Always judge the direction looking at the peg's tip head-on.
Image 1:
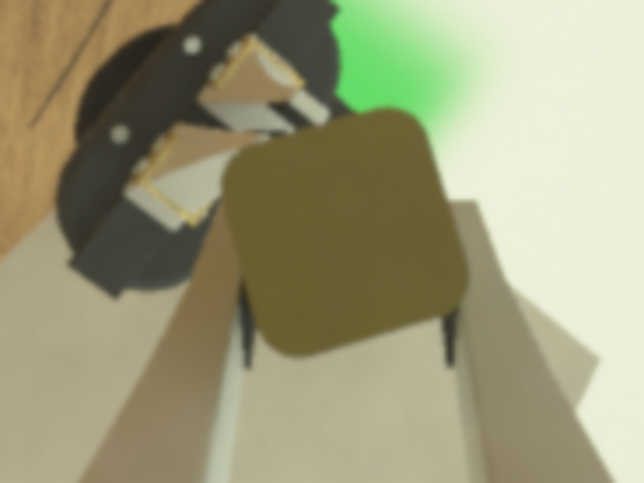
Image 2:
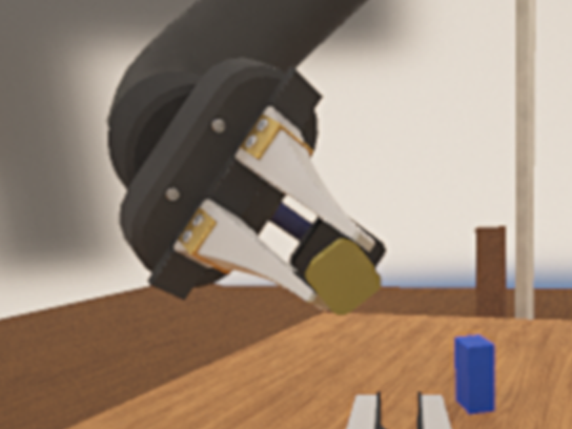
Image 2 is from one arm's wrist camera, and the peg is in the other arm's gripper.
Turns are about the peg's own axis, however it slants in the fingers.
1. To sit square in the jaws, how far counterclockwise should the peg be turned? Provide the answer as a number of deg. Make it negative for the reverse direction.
17
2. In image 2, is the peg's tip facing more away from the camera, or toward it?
toward
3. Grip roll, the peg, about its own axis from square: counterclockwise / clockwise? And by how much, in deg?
17° clockwise
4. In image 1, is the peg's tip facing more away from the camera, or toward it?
away
